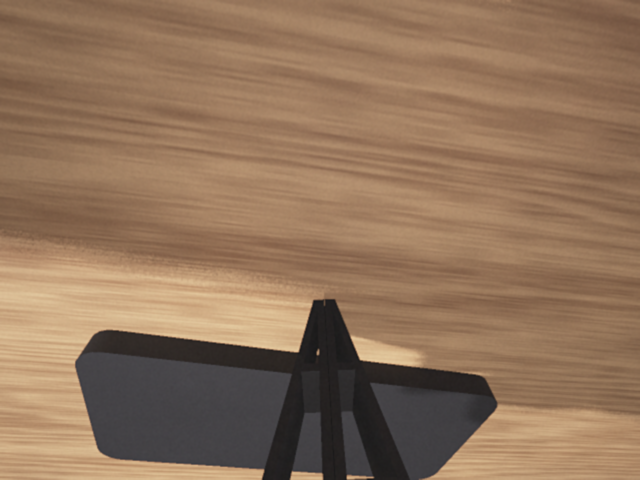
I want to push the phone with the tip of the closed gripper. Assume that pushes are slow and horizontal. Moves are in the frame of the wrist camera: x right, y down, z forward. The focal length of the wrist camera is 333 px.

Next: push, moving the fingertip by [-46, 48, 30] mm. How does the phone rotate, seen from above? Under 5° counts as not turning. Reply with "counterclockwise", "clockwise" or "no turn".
counterclockwise

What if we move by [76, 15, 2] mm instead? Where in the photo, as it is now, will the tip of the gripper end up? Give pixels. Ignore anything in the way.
[546, 361]

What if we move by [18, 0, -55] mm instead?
[435, 395]

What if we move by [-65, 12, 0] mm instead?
[130, 354]

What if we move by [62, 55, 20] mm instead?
[480, 446]
